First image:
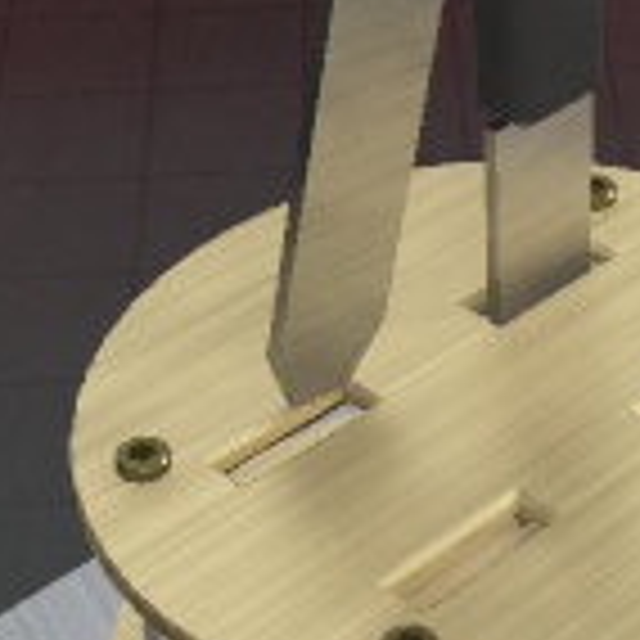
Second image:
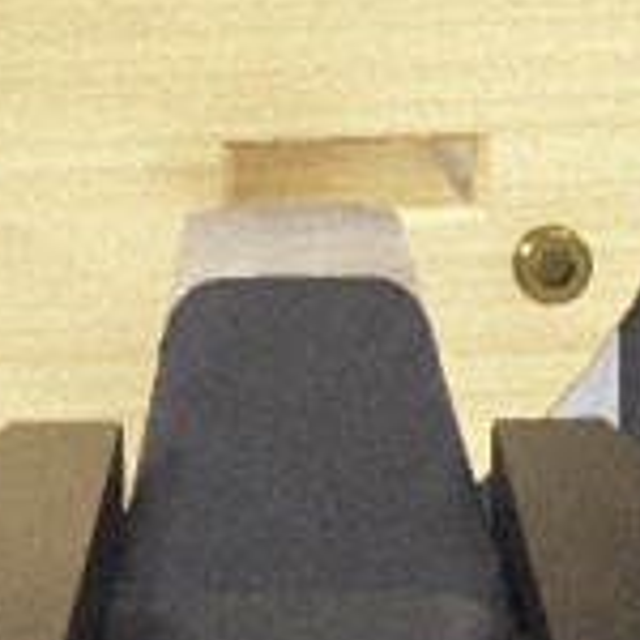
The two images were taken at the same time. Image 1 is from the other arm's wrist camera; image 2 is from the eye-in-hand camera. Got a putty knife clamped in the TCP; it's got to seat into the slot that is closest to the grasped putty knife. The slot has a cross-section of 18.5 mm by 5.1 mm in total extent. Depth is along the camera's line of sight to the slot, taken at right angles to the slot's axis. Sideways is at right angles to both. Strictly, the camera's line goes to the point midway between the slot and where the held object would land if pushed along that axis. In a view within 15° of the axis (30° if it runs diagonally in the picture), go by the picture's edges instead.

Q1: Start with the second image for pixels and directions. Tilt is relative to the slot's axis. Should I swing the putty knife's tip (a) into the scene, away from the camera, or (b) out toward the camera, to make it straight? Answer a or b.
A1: b

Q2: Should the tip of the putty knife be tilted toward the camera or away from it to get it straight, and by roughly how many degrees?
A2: Toward the camera, 10°

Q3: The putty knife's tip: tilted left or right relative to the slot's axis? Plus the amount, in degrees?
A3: 3 deg right

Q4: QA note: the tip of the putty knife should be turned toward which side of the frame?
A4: Left
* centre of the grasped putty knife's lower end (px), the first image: [316, 395]
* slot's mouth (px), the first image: [293, 429]
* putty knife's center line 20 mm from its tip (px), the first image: [340, 250]
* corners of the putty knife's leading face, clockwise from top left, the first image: [287, 405], [339, 381], [345, 386], [293, 410]
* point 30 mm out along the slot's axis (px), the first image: [274, 202]
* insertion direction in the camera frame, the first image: [-0.02, 0.81, 0.58]
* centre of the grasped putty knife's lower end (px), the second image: [291, 210]
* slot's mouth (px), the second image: [356, 181]
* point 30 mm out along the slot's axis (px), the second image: [429, 296]
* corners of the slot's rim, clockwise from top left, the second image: [233, 153], [478, 143], [477, 209], [234, 220]
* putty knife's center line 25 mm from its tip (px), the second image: [293, 260]
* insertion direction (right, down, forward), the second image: [-0.15, -0.15, 0.98]
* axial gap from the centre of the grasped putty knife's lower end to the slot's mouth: 0.001 m
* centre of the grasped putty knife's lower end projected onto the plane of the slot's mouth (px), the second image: [290, 207]
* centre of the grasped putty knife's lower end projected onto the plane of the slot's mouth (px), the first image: [317, 400]
